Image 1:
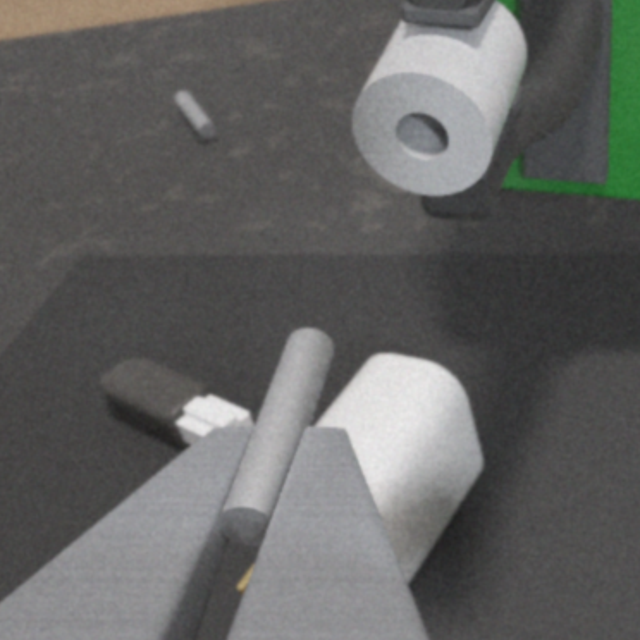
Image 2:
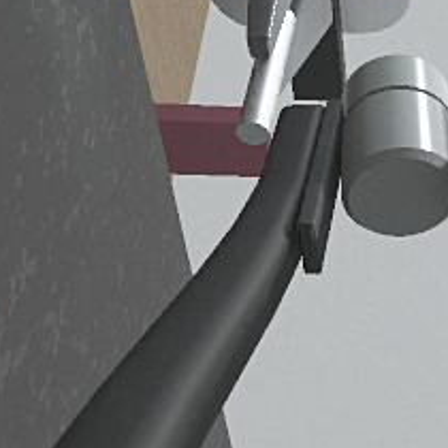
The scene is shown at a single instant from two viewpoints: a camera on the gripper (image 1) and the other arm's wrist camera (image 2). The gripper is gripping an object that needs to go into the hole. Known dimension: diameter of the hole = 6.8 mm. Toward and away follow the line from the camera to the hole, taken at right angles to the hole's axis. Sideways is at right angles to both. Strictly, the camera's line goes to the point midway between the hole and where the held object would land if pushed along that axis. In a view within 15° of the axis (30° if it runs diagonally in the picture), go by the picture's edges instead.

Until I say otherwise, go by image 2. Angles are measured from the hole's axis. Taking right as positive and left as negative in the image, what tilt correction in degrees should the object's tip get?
5°
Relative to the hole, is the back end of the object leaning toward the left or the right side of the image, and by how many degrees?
Toward the right side, 5 degrees
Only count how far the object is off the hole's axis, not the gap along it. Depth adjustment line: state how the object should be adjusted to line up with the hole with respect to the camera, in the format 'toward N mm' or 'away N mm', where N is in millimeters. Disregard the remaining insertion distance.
toward 18.6 mm
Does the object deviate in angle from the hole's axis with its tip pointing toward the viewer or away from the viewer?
Away
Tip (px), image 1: (311, 346)
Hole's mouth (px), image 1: (422, 136)
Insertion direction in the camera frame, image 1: [0.13, -0.68, 0.72]
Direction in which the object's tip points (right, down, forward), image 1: [0.00, -0.61, 0.80]
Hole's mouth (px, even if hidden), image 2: (396, 98)
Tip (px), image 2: (252, 133)
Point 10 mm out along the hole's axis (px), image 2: (394, 63)
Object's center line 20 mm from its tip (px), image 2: (270, 60)
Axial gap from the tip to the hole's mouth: 11.8 mm
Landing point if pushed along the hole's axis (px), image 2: (246, 176)
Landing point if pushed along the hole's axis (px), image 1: (337, 290)
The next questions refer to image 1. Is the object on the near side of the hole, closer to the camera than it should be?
No
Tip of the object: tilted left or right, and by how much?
Left by 4°
